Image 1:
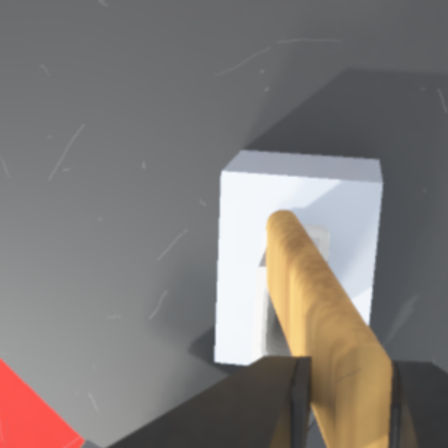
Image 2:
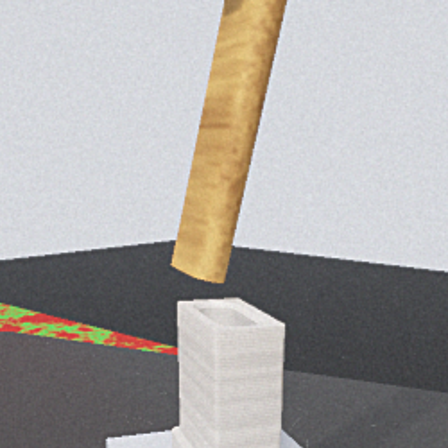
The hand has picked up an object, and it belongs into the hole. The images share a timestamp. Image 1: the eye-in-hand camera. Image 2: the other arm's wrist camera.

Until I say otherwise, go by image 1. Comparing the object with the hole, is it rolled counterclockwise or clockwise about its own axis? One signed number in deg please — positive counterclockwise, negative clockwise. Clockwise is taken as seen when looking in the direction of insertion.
3
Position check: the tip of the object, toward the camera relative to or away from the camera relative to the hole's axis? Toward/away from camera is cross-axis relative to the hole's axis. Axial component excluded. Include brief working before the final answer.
Image 1: leading end at (282, 253), hole at (283, 323)
Image 2: leading end at (196, 273), hole at (227, 312)
Let g be the gap along the axis, d the offset away from image 1's camera, and s the offset to the right in image 1
s ≈ -4.5 mm
In image 1 it looks -14.9 mm out along the axis: 0.37 g + 0.93 d + 0.03 s = -14.9
In image 2 it looks 8.4 mm out along the axis: 0.98 g - 0.21 d + 0.03 s = 8.4
Solving: g = 4.9 mm, d = -17.8 mm
Answer: toward
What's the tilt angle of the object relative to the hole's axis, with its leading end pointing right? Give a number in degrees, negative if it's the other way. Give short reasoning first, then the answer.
Leading end at (282, 253)
50 mm back along its center line: (326, 343)
If it were straight, that would be at (253, 339)
The difference has a component of 71.1 px right
At about 6.23 px/mm, that's 71.1 / 6.23 = 11.4 mm
Its rear end leans asin(11.4 / 50) = 13° that way, so its leading end points left
Answer: -13
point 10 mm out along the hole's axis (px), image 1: (278, 339)
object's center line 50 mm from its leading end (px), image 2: (250, 20)
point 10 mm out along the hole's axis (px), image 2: (227, 261)
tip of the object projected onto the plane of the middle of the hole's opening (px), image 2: (197, 295)
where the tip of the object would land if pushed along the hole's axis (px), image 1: (284, 247)
